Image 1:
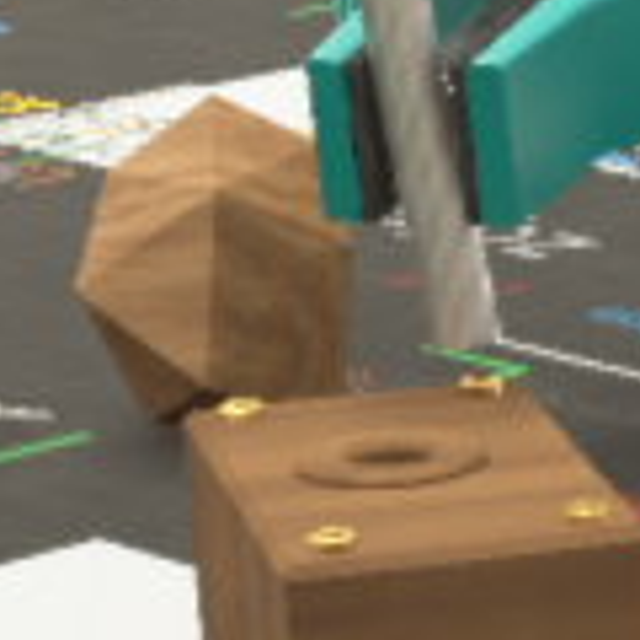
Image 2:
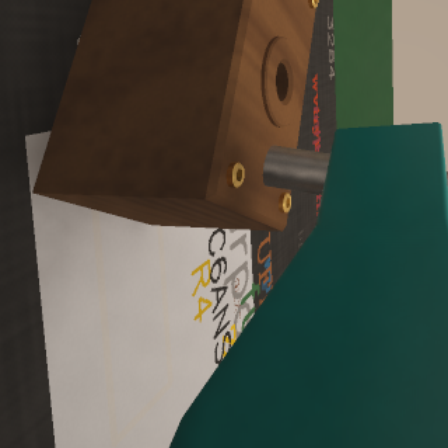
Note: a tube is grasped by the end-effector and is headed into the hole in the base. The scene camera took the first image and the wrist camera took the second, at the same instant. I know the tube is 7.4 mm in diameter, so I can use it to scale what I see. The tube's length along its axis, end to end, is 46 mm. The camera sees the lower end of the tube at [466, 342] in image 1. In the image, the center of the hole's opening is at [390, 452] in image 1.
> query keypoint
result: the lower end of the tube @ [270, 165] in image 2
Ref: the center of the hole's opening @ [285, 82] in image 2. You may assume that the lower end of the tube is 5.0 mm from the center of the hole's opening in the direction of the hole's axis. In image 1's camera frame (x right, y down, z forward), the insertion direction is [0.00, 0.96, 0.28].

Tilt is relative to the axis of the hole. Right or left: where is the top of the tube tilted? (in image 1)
left
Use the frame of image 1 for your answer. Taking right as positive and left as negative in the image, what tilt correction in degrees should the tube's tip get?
-8°
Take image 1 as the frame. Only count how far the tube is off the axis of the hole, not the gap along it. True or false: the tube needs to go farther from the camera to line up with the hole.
False
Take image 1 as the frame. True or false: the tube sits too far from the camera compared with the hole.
True
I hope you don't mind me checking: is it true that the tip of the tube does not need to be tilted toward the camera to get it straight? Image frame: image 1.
Yes
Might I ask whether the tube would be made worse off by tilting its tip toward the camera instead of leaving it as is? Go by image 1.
Yes
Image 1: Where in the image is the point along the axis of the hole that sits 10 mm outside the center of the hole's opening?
[383, 356]
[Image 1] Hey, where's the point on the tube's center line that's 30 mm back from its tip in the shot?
[407, 64]
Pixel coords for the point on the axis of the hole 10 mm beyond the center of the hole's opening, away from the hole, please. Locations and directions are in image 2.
[329, 81]
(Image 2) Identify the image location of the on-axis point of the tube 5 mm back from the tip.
[297, 169]
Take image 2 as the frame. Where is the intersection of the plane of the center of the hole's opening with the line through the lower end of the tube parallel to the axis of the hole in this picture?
[244, 165]
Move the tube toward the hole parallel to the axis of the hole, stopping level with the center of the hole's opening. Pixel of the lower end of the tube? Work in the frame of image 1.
[469, 388]
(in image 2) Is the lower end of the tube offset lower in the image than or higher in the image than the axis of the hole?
Lower
